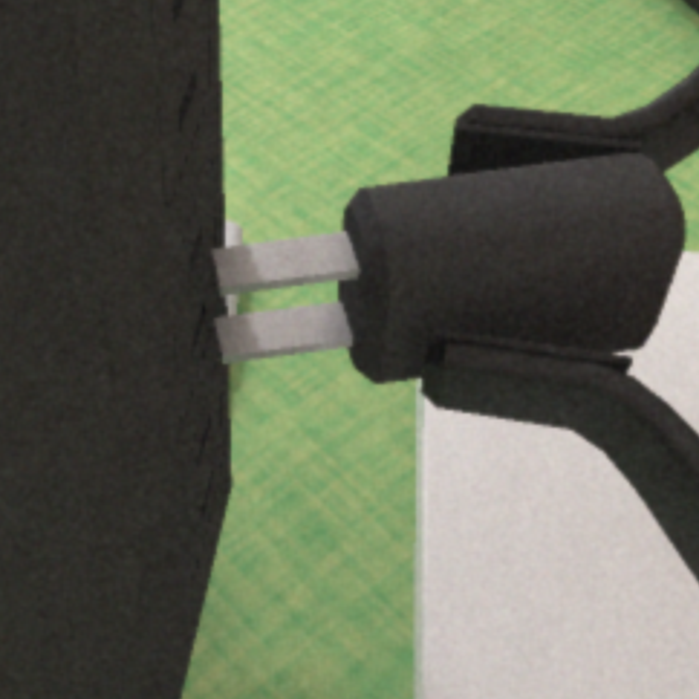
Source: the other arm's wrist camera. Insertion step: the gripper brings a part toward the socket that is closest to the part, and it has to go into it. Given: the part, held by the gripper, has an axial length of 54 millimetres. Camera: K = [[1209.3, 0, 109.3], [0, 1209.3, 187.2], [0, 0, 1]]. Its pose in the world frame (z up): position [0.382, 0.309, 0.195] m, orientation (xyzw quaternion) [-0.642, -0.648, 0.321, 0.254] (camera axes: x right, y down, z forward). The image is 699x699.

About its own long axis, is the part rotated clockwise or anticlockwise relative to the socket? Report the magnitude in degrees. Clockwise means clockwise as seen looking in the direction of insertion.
anticlockwise, 1 degree
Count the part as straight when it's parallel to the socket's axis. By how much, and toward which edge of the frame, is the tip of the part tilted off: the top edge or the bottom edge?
16° toward the bottom edge
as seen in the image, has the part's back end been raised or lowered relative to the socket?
it's been raised.
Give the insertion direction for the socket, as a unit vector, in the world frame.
[-0.23, -0.97, 0.00]
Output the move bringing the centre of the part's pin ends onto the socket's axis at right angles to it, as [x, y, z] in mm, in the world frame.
[3.2, -0.7, 5.9]
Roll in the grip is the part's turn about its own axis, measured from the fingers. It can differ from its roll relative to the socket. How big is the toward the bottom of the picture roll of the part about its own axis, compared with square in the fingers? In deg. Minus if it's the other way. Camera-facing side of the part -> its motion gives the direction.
-22
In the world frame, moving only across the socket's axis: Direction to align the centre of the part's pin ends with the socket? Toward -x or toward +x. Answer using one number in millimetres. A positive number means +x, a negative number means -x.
3.2
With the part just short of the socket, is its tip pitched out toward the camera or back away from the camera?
Out toward the camera
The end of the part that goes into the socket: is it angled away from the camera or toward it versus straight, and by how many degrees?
Toward the camera, 15°
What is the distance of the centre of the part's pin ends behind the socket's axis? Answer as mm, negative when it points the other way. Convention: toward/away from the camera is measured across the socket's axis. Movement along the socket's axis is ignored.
6.6
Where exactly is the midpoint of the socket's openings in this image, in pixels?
(197, 292)
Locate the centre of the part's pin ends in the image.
(214, 307)
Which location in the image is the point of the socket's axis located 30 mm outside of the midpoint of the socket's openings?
(461, 331)
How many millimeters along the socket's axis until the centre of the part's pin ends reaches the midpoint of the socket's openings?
1.2 mm
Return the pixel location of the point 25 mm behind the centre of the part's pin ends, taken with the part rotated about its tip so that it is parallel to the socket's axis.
(424, 339)
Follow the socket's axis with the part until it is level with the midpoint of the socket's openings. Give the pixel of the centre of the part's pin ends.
(204, 306)
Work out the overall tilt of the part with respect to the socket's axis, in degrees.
21 degrees
